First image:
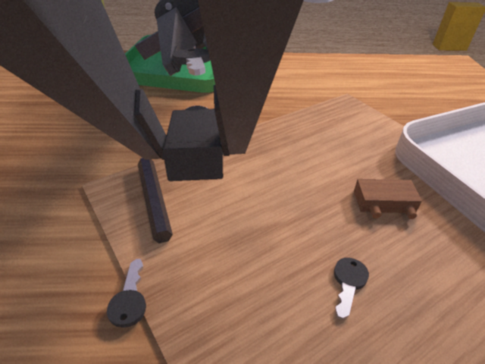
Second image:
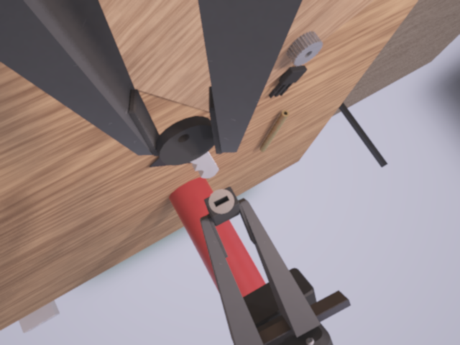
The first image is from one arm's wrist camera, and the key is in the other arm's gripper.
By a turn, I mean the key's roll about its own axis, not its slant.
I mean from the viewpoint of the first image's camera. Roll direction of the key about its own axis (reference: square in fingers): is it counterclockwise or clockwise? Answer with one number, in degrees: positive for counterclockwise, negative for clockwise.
-26
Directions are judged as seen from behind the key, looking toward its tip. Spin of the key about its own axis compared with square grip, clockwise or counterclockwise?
counterclockwise
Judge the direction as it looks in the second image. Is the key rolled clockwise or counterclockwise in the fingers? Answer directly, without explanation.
counterclockwise
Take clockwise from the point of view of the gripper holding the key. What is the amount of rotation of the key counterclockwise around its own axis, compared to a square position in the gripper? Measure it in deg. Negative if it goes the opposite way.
26
